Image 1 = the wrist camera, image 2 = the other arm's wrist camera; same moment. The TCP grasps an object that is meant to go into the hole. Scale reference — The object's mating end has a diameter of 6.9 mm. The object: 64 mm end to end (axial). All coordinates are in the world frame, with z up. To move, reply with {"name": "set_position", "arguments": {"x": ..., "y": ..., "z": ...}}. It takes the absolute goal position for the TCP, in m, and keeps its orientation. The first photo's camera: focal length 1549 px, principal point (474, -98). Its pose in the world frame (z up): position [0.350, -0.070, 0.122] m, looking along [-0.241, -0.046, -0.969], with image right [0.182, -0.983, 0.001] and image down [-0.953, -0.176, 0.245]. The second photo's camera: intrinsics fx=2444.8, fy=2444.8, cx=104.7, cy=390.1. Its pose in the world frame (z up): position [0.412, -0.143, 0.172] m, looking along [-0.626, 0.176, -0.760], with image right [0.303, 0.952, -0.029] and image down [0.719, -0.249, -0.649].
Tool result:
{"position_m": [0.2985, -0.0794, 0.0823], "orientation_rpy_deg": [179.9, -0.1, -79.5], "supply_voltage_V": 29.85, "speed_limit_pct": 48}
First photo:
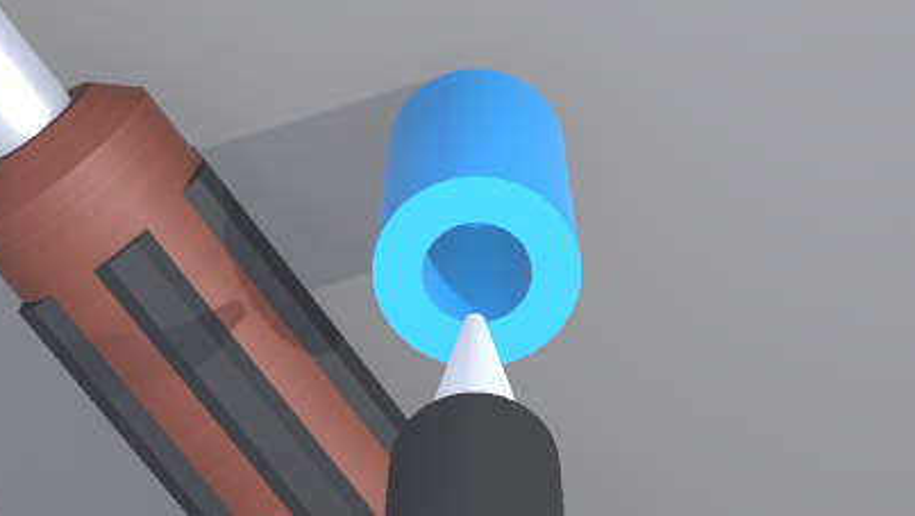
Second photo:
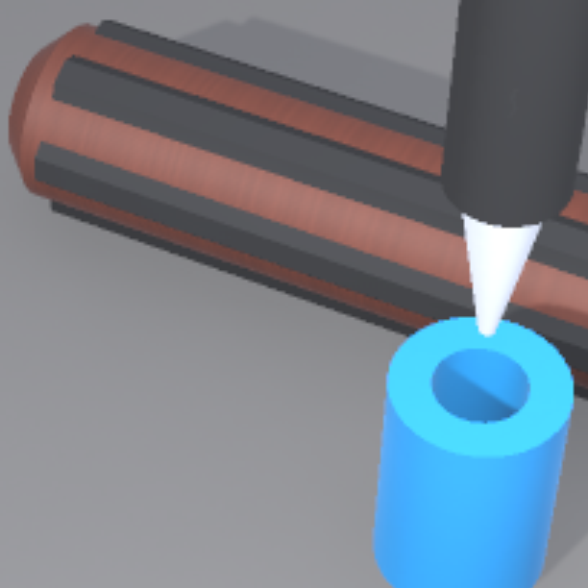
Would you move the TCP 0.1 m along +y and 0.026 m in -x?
{"name": "set_position", "arguments": {"x": 0.2725, "y": 0.0206, "z": 0.0823}}
